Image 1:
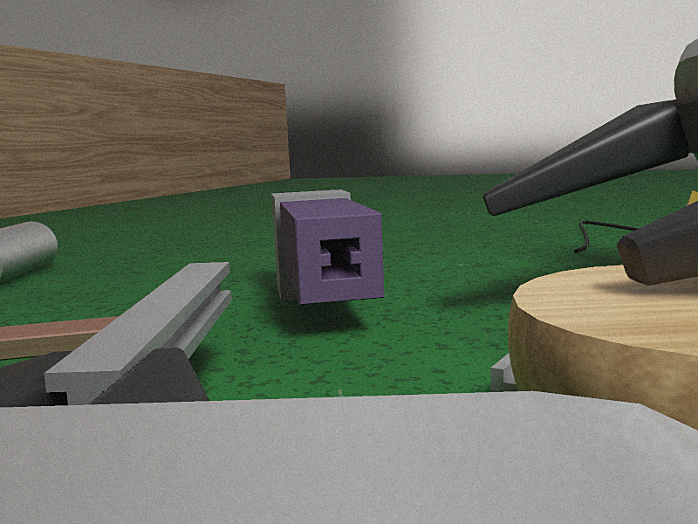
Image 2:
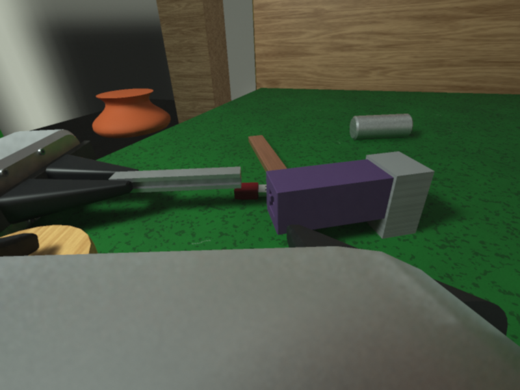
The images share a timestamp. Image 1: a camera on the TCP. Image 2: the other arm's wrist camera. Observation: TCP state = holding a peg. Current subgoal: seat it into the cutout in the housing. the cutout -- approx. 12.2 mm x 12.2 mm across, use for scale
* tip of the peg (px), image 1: (210, 282)
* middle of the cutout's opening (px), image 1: (340, 259)
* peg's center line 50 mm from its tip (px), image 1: (159, 333)
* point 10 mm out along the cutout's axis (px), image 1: (346, 264)
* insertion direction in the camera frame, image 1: [-0.17, -0.16, 0.97]
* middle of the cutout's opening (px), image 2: (271, 202)
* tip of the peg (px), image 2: (240, 177)
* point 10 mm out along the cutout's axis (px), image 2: (254, 204)
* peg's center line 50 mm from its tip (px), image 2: (169, 180)
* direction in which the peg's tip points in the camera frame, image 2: [1.00, -0.04, 0.00]
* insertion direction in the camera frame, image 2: [0.98, -0.13, 0.15]
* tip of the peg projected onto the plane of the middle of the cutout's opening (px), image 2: (258, 175)
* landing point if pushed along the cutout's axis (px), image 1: (212, 273)
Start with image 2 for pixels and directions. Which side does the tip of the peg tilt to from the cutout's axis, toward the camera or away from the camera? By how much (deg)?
toward, 9 degrees
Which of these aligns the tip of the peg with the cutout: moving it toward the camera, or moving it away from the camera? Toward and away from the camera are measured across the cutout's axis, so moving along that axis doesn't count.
toward
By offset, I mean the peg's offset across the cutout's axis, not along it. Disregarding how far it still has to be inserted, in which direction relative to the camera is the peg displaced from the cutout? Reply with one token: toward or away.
away
